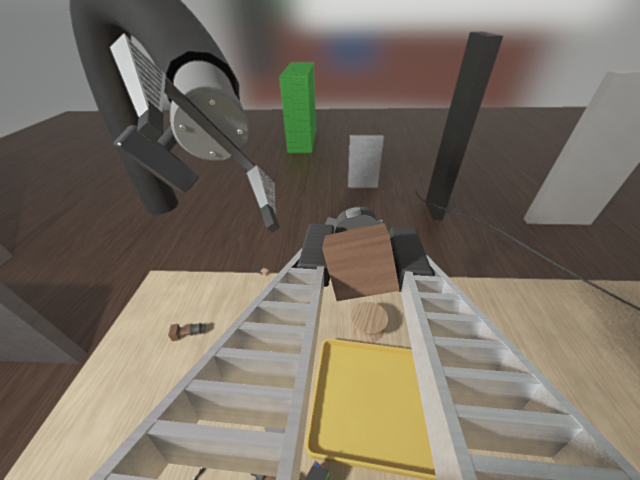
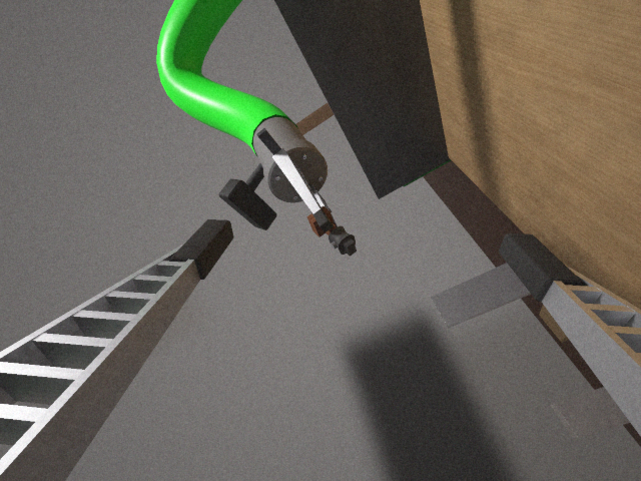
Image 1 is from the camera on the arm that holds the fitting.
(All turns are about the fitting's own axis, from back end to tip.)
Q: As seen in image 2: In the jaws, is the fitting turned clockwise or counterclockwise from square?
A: clockwise

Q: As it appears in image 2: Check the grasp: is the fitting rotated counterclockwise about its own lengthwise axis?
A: no

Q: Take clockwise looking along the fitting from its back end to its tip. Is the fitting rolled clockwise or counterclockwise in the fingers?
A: counterclockwise

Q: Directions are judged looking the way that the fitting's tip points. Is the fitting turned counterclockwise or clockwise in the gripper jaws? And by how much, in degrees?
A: counterclockwise, 15.3 degrees
